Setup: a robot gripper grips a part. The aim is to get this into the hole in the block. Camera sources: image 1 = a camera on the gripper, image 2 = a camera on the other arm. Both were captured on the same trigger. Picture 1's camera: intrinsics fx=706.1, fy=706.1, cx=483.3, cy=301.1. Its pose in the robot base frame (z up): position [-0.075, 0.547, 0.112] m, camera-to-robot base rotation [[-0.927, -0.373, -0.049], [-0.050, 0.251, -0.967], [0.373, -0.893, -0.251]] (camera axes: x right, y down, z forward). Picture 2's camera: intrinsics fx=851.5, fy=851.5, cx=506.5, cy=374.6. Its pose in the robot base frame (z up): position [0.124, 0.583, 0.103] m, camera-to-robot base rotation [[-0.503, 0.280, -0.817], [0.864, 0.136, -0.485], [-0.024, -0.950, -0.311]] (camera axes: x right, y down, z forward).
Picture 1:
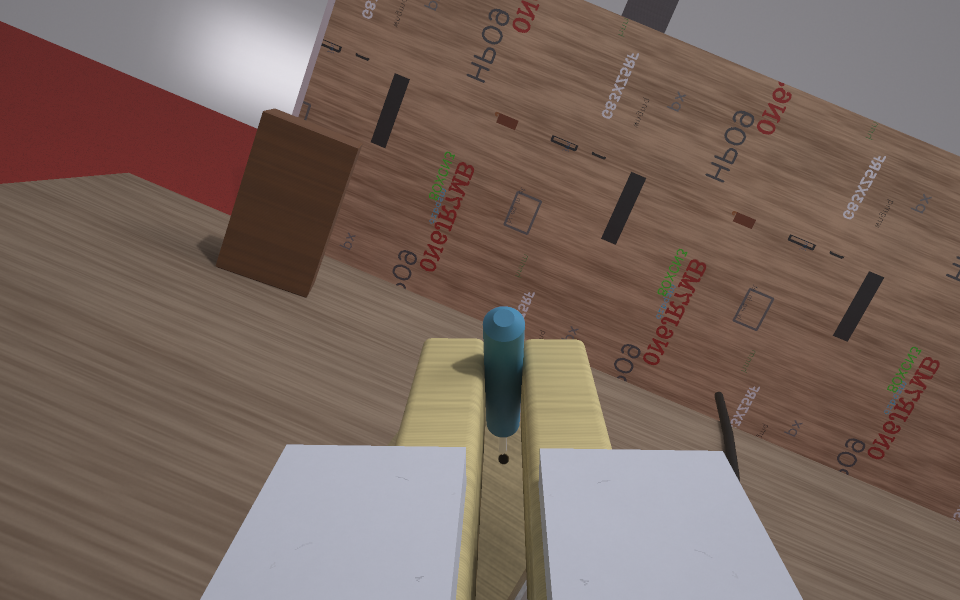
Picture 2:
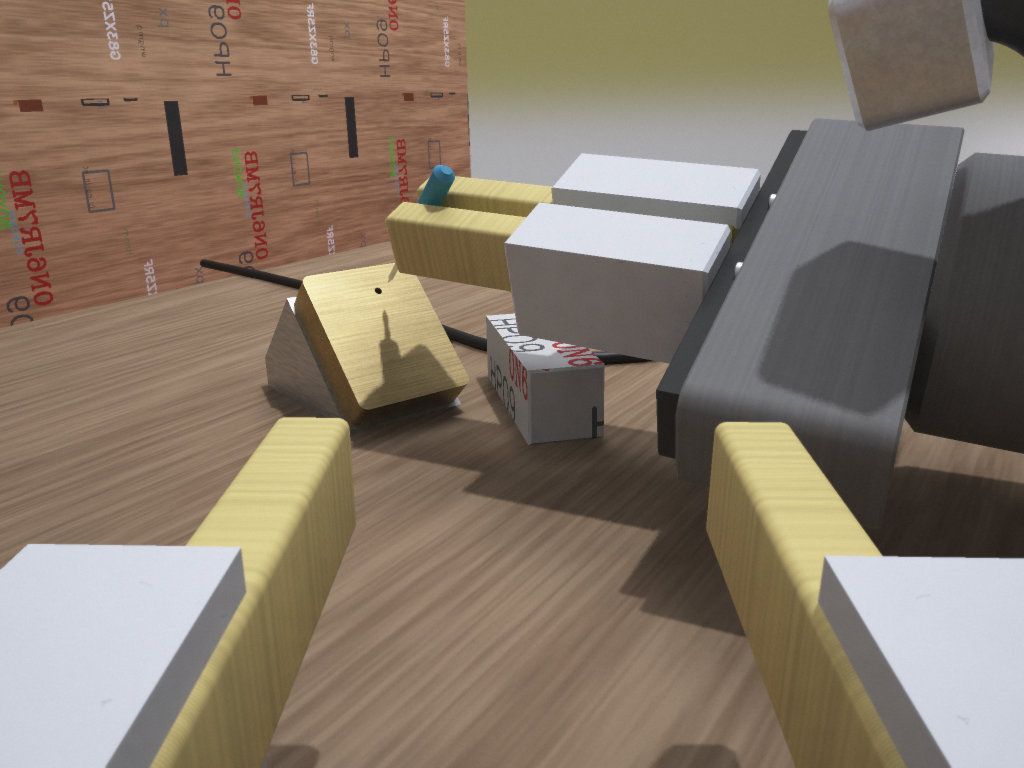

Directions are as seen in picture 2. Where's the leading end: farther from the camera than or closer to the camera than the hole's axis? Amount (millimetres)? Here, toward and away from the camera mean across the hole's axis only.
0.6 mm closer
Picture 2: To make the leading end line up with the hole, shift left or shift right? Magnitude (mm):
1.7 mm left
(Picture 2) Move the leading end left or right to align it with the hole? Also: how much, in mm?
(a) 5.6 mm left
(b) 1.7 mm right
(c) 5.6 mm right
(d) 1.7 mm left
d
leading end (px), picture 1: (502, 454)
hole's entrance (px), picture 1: (503, 458)
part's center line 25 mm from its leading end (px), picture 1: (503, 403)
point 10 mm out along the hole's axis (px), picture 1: (503, 441)
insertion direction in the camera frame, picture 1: [0.02, 0.57, 0.82]
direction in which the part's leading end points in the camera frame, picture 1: [0.02, 0.57, 0.82]
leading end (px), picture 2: (388, 282)
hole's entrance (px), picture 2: (378, 290)
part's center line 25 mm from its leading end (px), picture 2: (412, 235)
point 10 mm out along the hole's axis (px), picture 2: (387, 273)
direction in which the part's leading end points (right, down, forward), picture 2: [-0.41, 0.51, 0.76]
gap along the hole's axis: 7.0 mm
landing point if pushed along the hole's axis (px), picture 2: (382, 294)
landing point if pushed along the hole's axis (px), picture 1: (502, 466)
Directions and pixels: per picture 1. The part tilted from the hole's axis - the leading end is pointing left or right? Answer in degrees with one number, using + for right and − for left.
0
